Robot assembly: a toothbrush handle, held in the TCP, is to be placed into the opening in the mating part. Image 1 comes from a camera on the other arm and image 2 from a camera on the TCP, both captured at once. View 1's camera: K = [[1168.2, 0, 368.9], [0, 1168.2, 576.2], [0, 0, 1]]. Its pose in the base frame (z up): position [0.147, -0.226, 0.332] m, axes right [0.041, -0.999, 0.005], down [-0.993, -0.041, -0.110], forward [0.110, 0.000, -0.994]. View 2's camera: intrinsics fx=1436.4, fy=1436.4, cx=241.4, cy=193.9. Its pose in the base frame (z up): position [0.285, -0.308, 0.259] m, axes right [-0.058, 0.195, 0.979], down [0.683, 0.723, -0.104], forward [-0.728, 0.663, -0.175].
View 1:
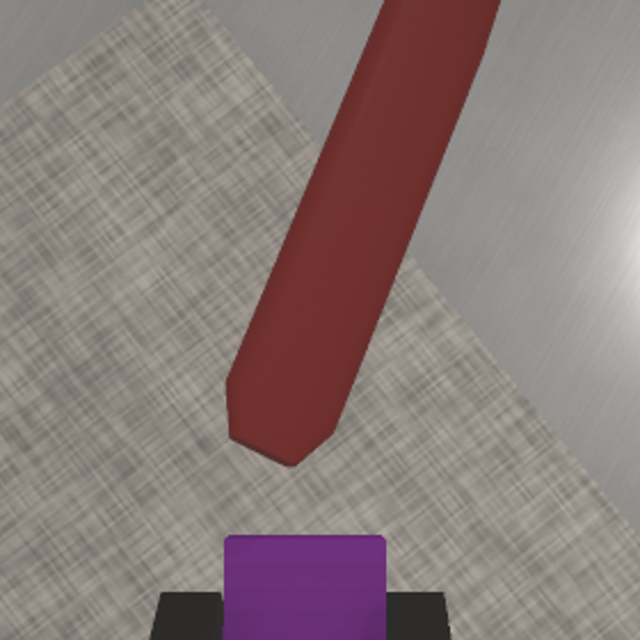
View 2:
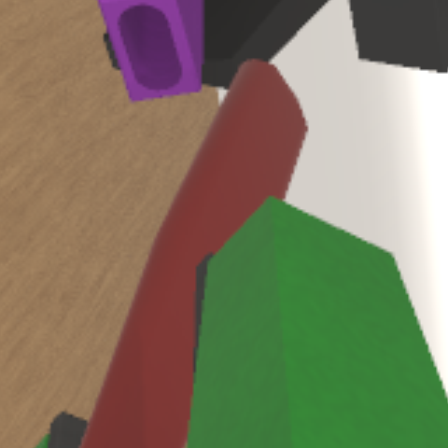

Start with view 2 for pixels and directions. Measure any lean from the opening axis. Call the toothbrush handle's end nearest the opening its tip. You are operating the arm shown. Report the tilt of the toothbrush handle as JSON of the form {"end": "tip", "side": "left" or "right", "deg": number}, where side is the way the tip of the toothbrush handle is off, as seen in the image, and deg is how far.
{"end": "tip", "side": "right", "deg": 11}
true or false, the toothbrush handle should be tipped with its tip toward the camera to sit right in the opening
true
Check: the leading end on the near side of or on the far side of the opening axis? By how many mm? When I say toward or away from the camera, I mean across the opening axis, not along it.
0.2 mm to the far side
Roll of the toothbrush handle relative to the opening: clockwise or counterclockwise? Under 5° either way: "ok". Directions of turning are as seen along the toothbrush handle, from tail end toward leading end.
counterclockwise
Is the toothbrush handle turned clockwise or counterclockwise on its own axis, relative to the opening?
counterclockwise
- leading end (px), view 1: [262, 452]
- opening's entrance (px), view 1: [307, 538]
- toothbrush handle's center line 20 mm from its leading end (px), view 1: [348, 239]
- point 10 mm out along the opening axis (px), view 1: [307, 432]
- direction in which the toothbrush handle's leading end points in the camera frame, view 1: [-0.35, 0.92, -0.16]
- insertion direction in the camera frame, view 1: [0.00, 1.00, -0.05]
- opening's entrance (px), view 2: [150, 48]
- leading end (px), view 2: [278, 87]
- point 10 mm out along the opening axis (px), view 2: [146, 110]
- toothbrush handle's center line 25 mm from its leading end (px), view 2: [236, 189]
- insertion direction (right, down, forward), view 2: [-0.01, -0.70, 0.71]
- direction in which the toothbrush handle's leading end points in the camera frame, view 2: [0.17, -0.43, 0.89]
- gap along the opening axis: 6.0 mm
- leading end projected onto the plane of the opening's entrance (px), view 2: [276, 51]
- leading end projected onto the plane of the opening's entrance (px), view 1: [261, 524]
